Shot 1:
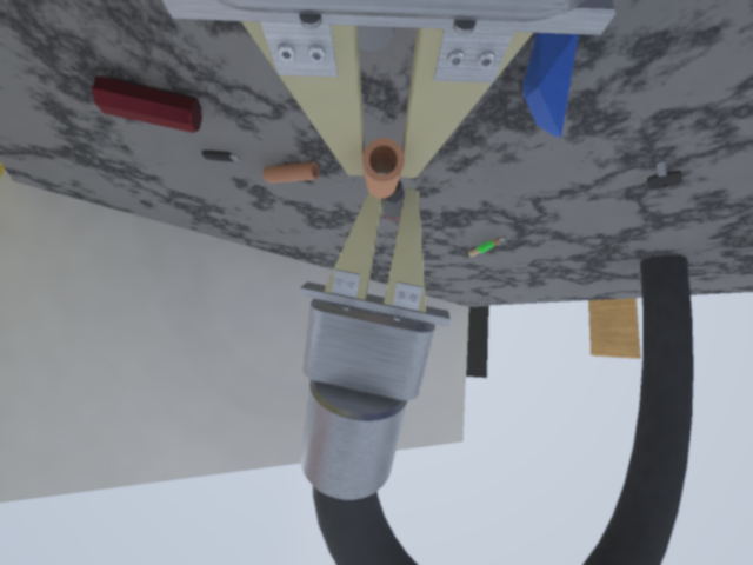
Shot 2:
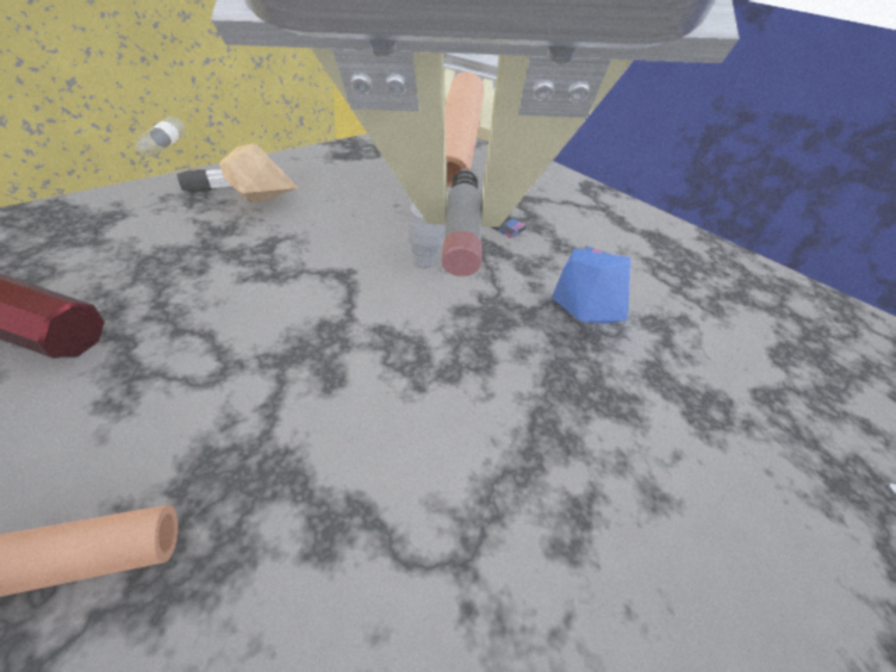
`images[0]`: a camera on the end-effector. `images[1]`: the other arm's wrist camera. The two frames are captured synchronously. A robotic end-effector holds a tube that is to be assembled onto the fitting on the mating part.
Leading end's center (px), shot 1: [381, 183]
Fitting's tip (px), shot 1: [393, 184]
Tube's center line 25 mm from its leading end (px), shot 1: [382, 174]
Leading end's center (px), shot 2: [449, 172]
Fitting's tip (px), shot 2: [465, 178]
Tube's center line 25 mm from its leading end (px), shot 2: [458, 131]
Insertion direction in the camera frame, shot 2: [-0.05, 0.79, -0.61]
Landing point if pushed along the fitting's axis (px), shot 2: [449, 175]
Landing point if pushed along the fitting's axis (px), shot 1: [381, 184]
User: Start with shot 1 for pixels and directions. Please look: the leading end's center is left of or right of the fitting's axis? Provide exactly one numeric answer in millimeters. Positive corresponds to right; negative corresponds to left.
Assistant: -7
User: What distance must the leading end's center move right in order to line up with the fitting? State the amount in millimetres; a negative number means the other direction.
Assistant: 7
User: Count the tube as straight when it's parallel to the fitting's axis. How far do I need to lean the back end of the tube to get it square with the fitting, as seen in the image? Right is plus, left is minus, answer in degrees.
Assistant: -2.4°
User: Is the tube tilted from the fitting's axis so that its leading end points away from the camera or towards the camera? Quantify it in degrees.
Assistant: 13.1° away
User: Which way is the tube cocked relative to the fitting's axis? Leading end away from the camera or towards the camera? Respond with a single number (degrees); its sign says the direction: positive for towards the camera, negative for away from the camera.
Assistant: -13.1
